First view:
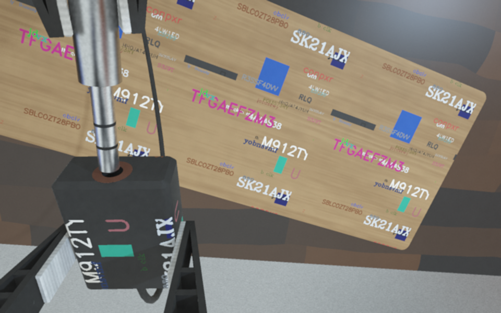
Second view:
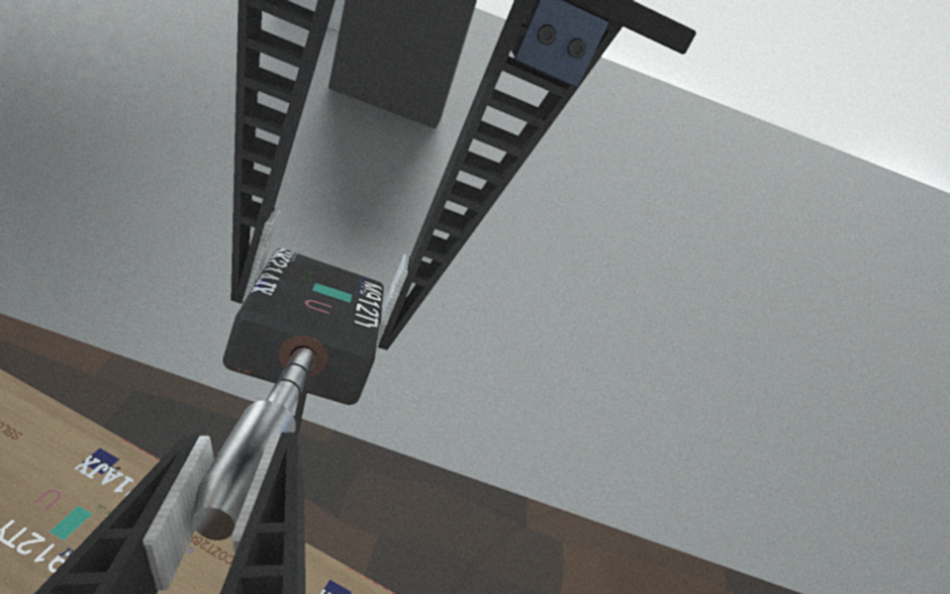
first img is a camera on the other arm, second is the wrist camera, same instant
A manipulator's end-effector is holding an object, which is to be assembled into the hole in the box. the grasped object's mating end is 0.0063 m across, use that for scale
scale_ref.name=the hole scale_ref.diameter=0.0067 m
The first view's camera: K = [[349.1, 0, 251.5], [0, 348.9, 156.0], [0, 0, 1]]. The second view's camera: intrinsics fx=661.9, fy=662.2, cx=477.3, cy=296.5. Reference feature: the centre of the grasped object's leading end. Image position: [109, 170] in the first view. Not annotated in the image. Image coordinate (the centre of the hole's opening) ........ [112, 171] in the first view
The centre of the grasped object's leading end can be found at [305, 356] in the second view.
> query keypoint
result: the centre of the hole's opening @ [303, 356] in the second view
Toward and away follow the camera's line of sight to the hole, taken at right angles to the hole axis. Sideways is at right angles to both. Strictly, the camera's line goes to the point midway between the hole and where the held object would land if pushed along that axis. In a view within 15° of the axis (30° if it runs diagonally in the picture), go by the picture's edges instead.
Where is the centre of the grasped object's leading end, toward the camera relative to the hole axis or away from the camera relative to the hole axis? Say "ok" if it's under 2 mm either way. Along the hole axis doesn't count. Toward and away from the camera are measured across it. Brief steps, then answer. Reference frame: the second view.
The second view: tip at [305, 356], hole at [303, 356]
The first view: tip at [109, 170], hole at [112, 171]
Let g be the gap along the axis, d the offset away from the second view's camera, and s the offset to the right in the second view
s ≈ 0.5 mm
In the second view it looks -0.1 mm out along the axis: 0.5 g + 0.87 d = -0.1
In the first view it looks 0.7 mm out along the axis: 0.85 g + 0.49 d + 0.2 s = 0.7
Solving: g = 1.2 mm, d = -0.8 mm
=> ok
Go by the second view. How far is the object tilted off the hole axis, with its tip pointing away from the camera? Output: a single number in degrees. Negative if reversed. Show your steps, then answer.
If it were straight, the object would be seen about 30° from end-on
It's seen about 33° from end-on
Its back end leans 33 - 30 = 3° away from the camera, so its tip points toward the camera
=> -3
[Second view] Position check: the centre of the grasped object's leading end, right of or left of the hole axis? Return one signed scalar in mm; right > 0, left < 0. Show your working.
Tip at [305, 356], hole at [303, 356]
Gap along the axis ≈ 1.2 mm
Pushed straight in, it lands at [306, 354]
Its miss has a component of 2.0 px right
Scale that way ≈ 3.89 px/mm
Offset = 2.0 / 3.89 = 0.5 mm
=> +0.5
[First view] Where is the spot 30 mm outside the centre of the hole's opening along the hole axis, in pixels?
[92, 84]
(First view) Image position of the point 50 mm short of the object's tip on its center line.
[93, 4]
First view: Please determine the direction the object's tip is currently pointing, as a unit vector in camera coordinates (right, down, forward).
[-0.11, 0.87, 0.48]
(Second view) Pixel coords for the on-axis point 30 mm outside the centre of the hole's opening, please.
[281, 421]
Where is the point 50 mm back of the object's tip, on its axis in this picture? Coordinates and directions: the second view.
[236, 482]
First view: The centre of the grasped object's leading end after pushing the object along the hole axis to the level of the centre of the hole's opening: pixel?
[110, 173]
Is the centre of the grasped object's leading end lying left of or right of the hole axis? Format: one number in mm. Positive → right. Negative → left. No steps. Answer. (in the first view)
-0.8
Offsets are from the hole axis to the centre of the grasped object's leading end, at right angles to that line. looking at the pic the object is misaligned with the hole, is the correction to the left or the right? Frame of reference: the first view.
to the right
